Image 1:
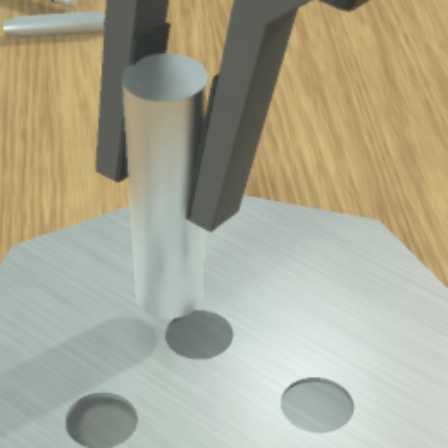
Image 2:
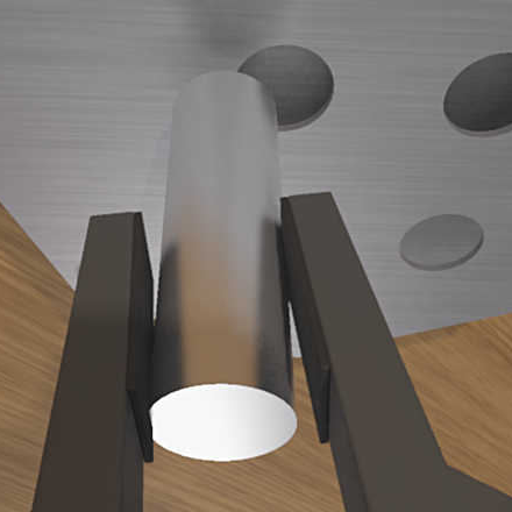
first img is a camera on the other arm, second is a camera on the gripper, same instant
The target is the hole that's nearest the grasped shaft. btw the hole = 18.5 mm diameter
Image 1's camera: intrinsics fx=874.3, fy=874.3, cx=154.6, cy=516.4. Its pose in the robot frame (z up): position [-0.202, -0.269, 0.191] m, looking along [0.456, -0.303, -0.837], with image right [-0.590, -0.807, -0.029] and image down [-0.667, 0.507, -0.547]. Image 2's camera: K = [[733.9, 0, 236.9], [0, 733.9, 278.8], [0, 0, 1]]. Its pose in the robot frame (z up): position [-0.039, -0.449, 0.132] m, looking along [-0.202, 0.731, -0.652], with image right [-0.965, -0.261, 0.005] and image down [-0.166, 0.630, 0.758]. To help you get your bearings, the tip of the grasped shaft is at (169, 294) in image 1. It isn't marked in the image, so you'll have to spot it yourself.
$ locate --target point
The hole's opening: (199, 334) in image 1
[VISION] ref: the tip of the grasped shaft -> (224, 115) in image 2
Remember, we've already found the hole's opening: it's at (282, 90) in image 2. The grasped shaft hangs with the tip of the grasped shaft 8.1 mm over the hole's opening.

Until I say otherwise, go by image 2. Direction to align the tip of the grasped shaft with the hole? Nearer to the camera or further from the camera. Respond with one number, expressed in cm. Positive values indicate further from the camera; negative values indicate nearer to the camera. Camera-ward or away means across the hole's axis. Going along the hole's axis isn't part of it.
0.10

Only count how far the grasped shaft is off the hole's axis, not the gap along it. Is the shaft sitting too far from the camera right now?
No

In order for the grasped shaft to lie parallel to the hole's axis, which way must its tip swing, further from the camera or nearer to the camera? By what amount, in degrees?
further, 0.1°

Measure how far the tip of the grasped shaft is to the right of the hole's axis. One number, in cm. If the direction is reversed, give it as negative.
-1.05

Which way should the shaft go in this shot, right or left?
It should go right.

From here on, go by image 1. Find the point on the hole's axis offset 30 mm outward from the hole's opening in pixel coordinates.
(200, 245)

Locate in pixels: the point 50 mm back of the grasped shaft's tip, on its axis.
(165, 122)

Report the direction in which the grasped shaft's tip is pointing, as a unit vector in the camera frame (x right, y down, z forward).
[0.03, 0.55, 0.84]

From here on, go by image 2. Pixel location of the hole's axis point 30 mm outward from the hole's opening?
(291, 205)

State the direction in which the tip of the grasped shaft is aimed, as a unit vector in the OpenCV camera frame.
[-0.01, -0.76, 0.65]

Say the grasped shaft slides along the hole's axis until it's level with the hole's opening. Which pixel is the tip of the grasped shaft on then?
(224, 88)

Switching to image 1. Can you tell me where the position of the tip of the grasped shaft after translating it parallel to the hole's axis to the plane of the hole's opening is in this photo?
(169, 316)

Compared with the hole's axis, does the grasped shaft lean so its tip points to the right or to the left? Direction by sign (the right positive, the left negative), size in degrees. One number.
0.0
